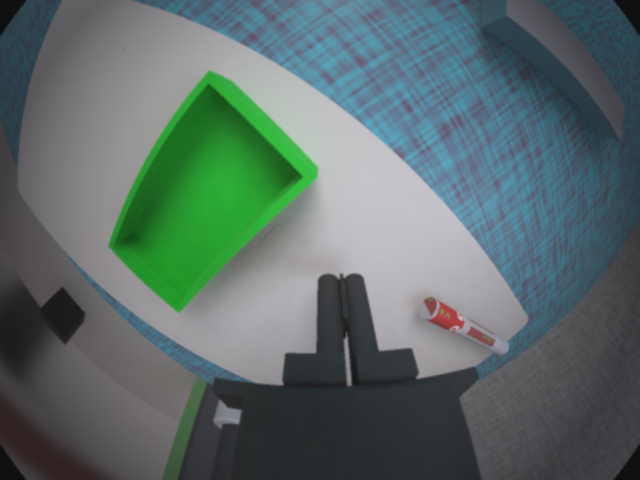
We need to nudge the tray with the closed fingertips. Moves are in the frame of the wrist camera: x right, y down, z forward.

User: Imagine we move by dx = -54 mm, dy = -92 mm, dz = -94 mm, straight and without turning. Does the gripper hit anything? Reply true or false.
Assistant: false
